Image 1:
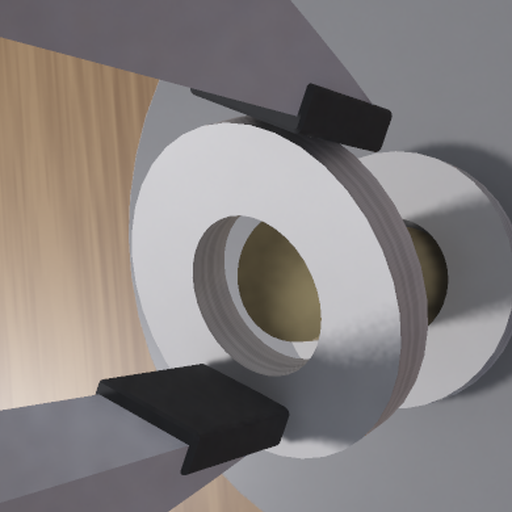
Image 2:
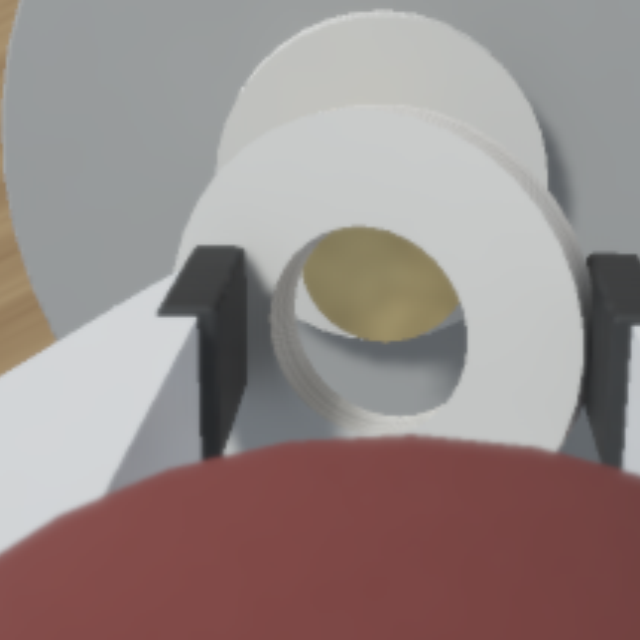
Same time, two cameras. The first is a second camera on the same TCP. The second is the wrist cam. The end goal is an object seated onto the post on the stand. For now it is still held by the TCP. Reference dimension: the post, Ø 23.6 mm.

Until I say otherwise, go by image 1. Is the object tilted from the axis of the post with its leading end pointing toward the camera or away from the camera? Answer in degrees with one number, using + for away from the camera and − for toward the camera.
-12
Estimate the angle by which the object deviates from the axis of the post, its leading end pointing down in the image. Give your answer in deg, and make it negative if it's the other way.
-19
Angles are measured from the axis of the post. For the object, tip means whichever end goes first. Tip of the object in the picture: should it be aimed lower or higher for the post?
lower
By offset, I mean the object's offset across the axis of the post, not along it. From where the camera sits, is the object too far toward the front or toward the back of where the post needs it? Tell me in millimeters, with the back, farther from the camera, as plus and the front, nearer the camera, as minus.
-4.1 mm
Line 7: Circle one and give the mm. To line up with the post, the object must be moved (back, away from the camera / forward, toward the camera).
Back, away from the camera, 4.1 mm
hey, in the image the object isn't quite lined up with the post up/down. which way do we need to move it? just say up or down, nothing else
up
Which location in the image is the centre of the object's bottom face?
(284,282)
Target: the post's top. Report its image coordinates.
(295,274)
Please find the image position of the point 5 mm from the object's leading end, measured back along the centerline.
(264,292)
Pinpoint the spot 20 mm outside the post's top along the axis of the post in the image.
(234,271)
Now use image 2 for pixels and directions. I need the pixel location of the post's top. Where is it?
(386,260)
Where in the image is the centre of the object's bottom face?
(388,317)
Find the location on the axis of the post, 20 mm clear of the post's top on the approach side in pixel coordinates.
(389,309)
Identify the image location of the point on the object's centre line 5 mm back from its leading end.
(373,326)
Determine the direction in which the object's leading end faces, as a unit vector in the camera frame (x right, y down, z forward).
[0.35, -0.19, 0.92]
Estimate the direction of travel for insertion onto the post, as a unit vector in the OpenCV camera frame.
[-0.03, -0.30, 0.95]
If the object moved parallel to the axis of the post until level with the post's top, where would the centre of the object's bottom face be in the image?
(386,290)
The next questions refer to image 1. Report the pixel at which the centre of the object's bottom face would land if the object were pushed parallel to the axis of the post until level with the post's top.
(315,283)
